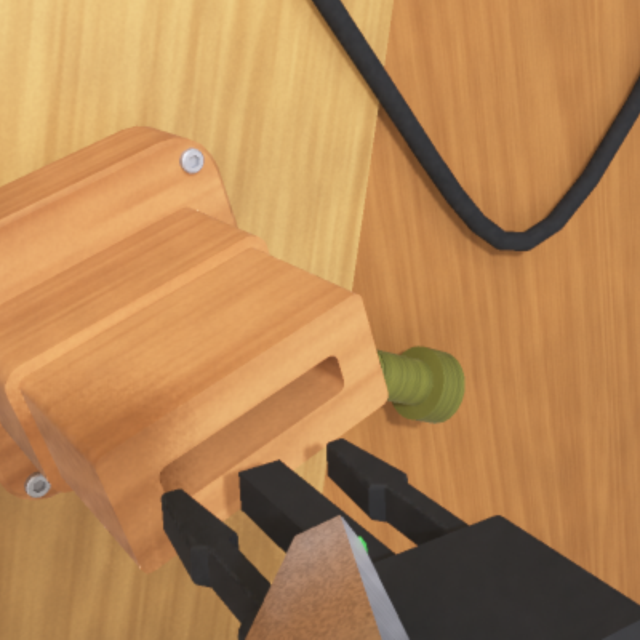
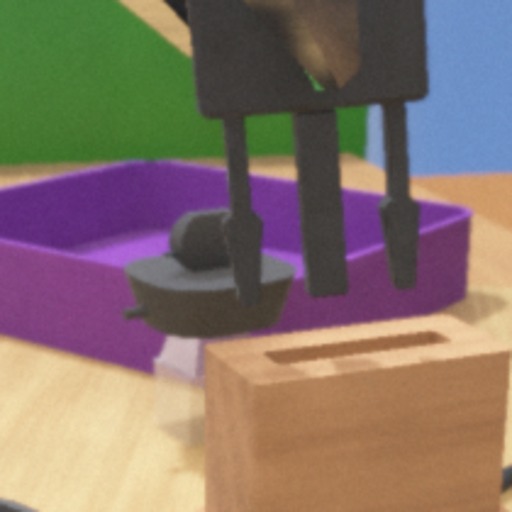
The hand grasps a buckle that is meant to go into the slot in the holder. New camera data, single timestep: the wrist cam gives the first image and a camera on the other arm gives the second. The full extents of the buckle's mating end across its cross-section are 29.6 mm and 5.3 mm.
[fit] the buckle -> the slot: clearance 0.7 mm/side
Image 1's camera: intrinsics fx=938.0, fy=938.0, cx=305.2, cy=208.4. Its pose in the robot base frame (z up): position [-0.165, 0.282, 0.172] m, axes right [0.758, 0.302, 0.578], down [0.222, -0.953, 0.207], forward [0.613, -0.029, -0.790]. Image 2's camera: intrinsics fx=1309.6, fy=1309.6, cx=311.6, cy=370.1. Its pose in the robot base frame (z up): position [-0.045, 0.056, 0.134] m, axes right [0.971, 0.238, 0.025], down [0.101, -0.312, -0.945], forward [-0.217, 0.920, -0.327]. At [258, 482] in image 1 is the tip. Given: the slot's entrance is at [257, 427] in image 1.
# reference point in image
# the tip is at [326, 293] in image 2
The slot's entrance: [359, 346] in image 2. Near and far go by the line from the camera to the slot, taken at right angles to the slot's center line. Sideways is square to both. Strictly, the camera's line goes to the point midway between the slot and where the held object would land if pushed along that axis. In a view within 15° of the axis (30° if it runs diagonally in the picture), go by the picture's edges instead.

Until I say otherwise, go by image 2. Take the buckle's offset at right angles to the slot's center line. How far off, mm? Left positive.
5.3 mm
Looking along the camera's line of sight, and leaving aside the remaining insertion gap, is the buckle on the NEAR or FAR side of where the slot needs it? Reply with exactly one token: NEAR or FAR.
NEAR
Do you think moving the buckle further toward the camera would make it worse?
Yes
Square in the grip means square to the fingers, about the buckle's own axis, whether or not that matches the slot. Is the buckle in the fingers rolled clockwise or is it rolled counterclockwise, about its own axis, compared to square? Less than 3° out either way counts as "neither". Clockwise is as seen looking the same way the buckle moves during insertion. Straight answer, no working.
Clockwise
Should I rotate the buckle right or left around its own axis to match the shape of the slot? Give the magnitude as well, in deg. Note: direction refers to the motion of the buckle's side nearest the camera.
Right, 17°
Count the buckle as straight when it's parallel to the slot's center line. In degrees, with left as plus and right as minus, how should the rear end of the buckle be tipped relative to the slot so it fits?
-6°
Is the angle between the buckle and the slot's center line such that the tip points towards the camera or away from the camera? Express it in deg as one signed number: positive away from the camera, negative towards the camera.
-3
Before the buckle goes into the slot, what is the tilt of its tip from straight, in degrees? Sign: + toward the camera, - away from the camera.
+3°
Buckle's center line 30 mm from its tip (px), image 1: [392, 601]
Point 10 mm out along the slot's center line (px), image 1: [297, 457]
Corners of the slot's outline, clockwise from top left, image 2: [259, 352], [433, 329], [455, 341], [278, 365]
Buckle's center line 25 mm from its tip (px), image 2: [314, 127]
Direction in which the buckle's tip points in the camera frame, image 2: [0.07, 0.96, 0.28]
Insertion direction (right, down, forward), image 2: [-0.03, 0.94, 0.33]
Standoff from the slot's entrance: 9.3 mm
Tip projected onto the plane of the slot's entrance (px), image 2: [325, 351]
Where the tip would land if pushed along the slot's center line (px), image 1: [222, 453]
